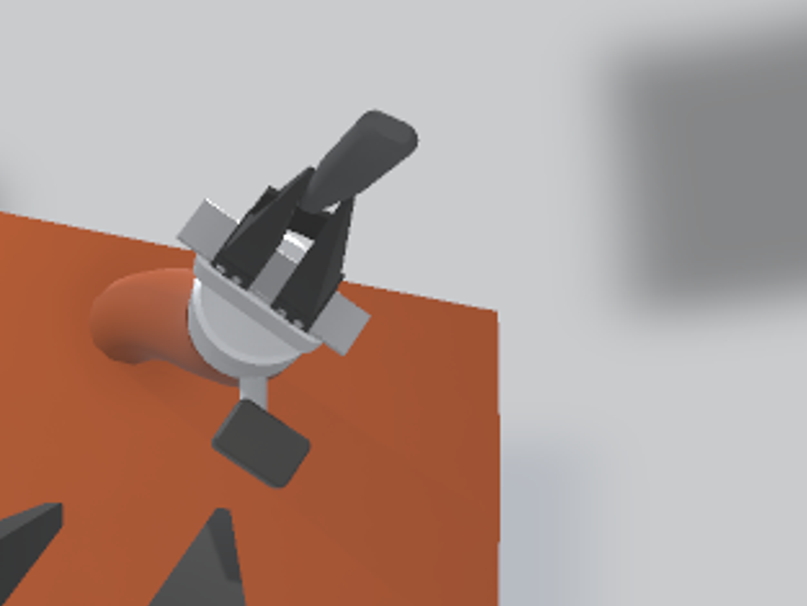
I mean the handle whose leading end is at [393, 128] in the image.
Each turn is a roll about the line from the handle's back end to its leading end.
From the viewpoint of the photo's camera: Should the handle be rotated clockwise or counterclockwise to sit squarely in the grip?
Clockwise
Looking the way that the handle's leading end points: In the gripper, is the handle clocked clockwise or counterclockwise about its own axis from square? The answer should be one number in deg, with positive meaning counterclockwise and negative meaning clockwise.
-14
